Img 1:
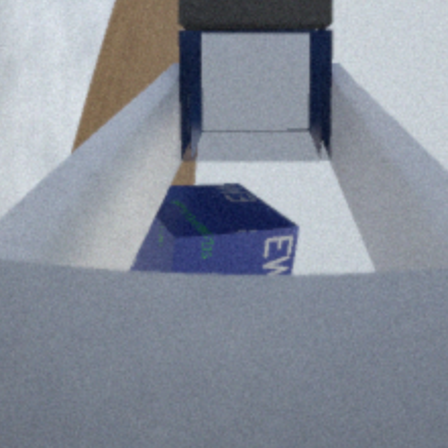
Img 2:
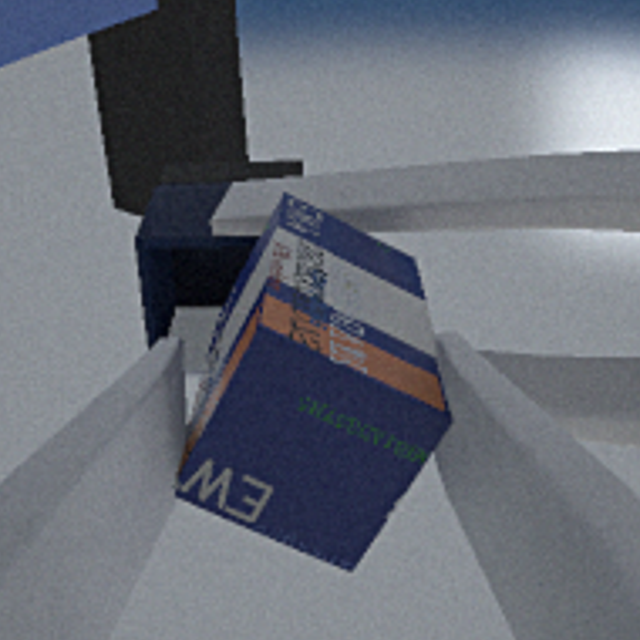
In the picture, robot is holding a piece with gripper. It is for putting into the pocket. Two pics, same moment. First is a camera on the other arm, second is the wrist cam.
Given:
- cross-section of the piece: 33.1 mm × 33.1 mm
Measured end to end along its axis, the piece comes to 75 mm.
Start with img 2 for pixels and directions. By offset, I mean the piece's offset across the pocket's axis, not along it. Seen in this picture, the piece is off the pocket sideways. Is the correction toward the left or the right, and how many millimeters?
Toward the left, 21.6 mm

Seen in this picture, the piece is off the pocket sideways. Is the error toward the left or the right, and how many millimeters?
Toward the right, 21.6 mm

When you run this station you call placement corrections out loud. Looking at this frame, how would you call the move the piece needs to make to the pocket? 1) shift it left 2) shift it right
1

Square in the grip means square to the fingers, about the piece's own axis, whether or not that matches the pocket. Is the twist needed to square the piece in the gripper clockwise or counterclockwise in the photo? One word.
counterclockwise

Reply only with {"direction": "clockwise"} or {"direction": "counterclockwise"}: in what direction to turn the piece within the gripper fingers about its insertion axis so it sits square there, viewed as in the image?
{"direction": "counterclockwise"}

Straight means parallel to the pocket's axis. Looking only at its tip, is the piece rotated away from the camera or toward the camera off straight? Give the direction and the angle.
Away from the camera, 7.4°

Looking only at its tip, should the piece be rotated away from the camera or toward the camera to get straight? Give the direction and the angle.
Toward the camera, 7.4°

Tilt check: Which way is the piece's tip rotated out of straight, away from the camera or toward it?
The tip is rotated 7.4° away from the camera.

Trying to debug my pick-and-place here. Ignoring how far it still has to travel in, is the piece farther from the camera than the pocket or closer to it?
Closer

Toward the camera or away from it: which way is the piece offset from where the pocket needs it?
Toward

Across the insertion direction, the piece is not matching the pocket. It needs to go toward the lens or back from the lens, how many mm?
Back from the lens, 14.8 mm.

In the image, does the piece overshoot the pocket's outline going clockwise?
Yes.

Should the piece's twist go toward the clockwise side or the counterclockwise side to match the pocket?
counterclockwise

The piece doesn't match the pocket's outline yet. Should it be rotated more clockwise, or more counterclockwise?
It should be rotated more counterclockwise.
